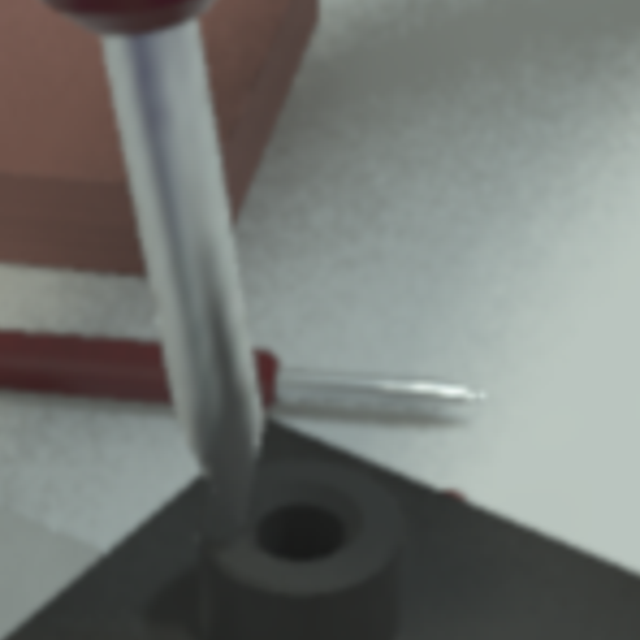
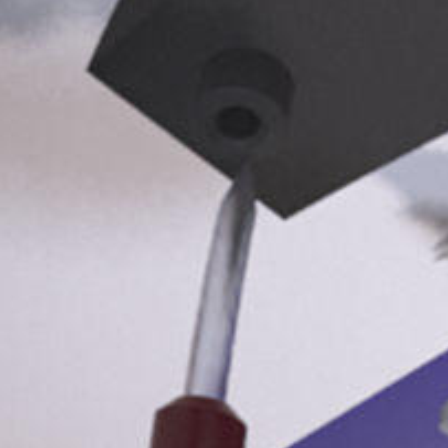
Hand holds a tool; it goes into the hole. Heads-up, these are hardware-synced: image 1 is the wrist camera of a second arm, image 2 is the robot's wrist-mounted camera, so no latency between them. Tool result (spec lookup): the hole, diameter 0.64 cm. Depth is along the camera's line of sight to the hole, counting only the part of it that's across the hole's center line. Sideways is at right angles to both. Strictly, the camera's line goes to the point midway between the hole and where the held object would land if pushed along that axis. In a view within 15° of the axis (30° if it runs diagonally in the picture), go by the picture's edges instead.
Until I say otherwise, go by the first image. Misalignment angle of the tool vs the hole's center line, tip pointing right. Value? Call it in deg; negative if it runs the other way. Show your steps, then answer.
Tip at [238, 523]
30 mm back along its center line: [162, 103]
If it were straight, that would be at [227, 107]
The difference has a component of 65.1 px left
At about 17.97 px/mm, that's 65.1 / 17.97 = 3.6 mm
Its tail end leans asin(3.6 / 30) = 7° that way, so its tip points right
So: 7
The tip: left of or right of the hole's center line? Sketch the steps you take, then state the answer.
Tip at [238, 523], hole at [300, 520]
Gap along the axis ≈ 1.9 mm
Pushed straight in, it lands at [239, 545]
Its miss has a component of 61.2 px left
Scale that way ≈ 14.76 px/mm
Offset = 61.2 / 14.76 = 4.1 mm
So: left
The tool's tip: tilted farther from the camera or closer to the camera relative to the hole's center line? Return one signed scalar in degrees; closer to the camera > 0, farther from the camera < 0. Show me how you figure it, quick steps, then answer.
If it were straight, the tool would be seen about 50° from end-on
It's seen about 53° from end-on
Its tail end leans 53 - 50 = 3° farther from the camera, so its tip points closer to the camera
So: 3
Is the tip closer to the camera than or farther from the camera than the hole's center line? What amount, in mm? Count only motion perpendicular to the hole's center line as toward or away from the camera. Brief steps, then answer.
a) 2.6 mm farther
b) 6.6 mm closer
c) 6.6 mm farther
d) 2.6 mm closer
The first image: tip at [238, 523], hole at [300, 520]
The second image: tip at [248, 162], hole at [236, 128]
Let g be the gap along the axis, d the offset away from the first image's camera, and s the offset to the right in the first image
s ≈ -4.1 mm
In the first image it looks -0.2 mm out along the axis: 0.77 g + 0.64 d + 0.01 s = -0.2
In the second image it looks 2.6 mm across the axis (right is positive): -1.0 d = 2.6
Solving: g = 2.0 mm, d = -2.6 mm
So: d
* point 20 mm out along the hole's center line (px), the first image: [300, 267]
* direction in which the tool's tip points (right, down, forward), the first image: [0.14, 0.77, 0.63]
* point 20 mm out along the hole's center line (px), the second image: [214, 244]
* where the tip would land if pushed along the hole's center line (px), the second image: [249, 152]
